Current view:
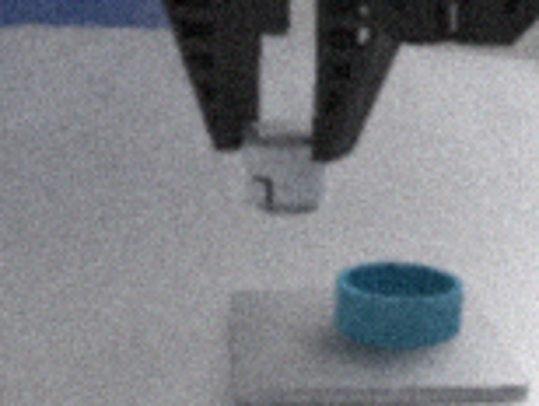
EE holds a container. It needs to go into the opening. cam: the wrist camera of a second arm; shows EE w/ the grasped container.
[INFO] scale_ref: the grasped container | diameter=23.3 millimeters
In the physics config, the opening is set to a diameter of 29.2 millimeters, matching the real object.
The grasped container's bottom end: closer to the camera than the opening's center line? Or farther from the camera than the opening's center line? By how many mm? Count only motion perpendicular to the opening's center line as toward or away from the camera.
Can't tell exactly from this view: probably between 16.0 mm farther and 29.0 mm farther. I'd look again from closer, or from another side.
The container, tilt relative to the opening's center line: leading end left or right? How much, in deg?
Right, 3°
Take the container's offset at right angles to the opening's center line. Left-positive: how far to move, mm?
-31.5 mm
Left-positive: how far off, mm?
31.5 mm
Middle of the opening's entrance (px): (400, 280)
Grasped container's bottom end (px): (286, 207)
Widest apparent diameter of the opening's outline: 111 px
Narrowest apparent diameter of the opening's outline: 35 px
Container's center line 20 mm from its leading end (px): (285, 136)
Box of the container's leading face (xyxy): [252, 199, 321, 215]
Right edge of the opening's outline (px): (455, 282)
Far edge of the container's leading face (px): (288, 199)
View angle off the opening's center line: 72°
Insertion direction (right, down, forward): [-0.07, 0.92, 0.39]
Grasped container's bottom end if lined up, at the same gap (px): (402, 234)
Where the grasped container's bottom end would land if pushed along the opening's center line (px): (285, 249)
